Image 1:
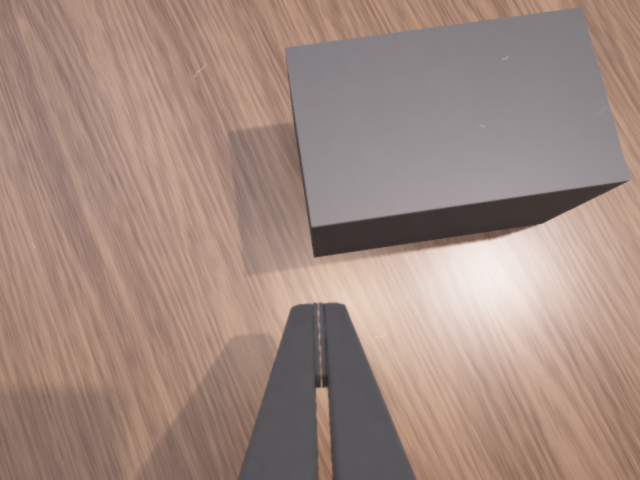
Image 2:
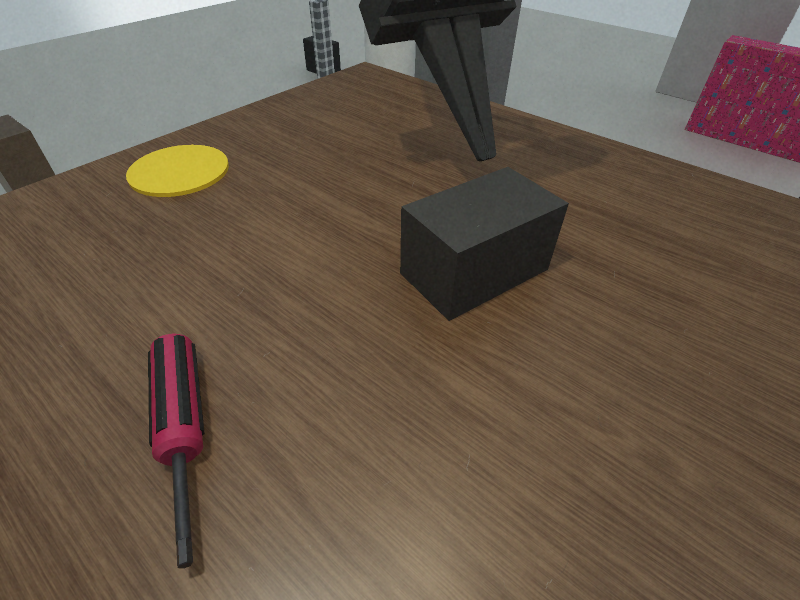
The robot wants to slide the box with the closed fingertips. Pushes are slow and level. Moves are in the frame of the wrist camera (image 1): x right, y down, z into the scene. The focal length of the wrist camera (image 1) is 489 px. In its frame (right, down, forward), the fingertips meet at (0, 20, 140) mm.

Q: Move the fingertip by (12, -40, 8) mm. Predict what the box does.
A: It slides, and turns clockwise by about 15° (seen from above).

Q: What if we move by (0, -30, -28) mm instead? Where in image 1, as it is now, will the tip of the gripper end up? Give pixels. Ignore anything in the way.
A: (317, 196)

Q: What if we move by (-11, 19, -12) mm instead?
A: (275, 386)

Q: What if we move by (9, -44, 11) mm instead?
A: (348, 161)

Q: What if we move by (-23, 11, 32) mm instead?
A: (253, 325)

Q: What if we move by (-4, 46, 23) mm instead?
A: (306, 435)

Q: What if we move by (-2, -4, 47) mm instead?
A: (312, 280)
